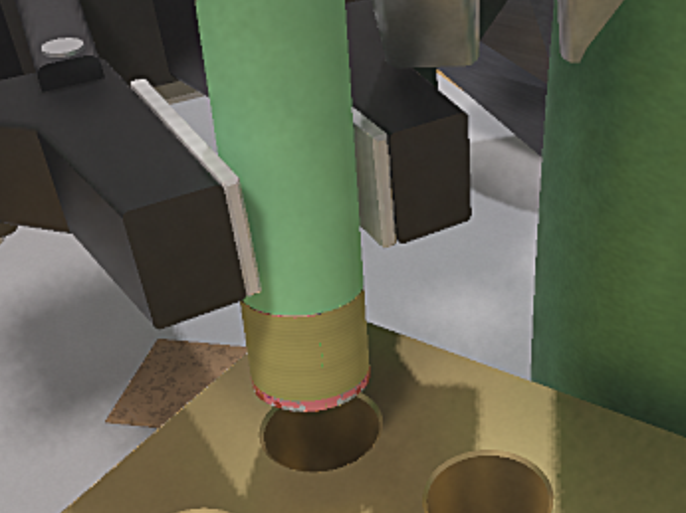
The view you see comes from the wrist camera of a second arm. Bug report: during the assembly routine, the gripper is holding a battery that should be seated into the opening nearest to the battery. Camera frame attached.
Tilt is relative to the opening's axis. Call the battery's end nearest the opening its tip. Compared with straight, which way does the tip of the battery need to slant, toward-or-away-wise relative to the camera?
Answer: Away from the camera

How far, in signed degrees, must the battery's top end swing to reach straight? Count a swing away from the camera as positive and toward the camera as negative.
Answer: -7°

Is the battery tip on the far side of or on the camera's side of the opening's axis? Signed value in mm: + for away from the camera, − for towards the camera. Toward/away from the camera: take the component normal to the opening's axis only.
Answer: -0.8

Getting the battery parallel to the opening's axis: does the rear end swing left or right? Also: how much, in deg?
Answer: left, 3°

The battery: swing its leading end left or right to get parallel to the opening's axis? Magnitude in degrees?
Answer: right, 3°

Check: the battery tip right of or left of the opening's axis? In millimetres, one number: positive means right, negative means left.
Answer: -0.2
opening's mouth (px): (321, 427)
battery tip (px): (311, 379)
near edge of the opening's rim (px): (328, 467)
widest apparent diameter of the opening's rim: 117 px
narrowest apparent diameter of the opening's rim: 79 px
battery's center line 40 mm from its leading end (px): (276, 53)
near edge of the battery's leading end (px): (317, 412)
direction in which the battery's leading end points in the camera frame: [-0.03, 0.83, 0.55]
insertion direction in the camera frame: [-0.02, 0.76, 0.65]
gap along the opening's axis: 9.1 mm
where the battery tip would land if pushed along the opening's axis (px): (320, 431)
